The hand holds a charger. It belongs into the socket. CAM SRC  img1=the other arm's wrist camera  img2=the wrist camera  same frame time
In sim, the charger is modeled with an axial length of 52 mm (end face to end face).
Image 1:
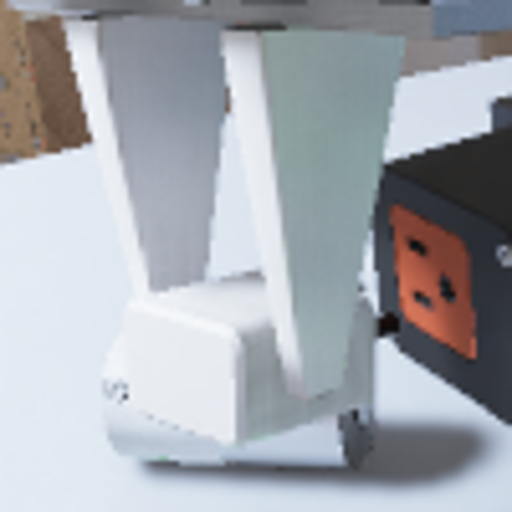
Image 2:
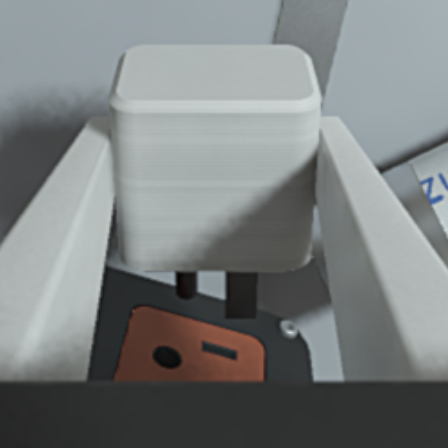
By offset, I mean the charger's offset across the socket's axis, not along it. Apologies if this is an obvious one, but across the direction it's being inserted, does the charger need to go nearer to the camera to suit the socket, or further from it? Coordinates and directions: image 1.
nearer
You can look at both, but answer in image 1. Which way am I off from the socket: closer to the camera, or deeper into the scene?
Deeper into the scene.
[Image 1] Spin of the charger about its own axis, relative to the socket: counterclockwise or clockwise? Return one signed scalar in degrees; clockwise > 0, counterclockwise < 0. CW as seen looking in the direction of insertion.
-5
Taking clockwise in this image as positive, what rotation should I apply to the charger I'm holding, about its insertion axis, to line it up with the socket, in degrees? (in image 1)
+5°
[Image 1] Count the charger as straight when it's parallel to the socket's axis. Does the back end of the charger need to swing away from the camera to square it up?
Yes
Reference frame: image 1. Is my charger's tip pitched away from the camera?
Yes.
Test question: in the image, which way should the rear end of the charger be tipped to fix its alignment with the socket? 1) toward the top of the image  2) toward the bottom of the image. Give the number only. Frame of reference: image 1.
2
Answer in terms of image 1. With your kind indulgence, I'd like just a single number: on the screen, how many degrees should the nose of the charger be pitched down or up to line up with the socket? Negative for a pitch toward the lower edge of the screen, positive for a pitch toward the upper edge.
+2°
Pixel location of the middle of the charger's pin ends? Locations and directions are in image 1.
(373, 317)
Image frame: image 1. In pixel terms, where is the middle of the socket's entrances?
(432, 281)
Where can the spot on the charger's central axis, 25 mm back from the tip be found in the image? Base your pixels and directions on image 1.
(285, 342)
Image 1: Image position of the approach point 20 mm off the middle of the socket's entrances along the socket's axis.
(351, 308)
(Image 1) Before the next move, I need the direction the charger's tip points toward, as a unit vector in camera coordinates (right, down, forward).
[0.67, -0.22, 0.71]
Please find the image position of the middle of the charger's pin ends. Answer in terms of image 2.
(215, 292)
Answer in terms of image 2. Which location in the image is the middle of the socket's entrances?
(194, 364)
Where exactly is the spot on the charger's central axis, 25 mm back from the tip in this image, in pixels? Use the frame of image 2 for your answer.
(215, 195)
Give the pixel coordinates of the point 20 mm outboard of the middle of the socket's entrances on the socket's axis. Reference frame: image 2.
(220, 283)
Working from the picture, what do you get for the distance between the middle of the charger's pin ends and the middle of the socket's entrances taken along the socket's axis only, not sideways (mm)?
15.0
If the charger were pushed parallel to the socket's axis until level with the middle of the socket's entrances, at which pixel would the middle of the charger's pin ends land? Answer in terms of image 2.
(195, 352)
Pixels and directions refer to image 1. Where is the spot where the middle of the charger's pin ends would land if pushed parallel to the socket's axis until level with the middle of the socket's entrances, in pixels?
(433, 296)
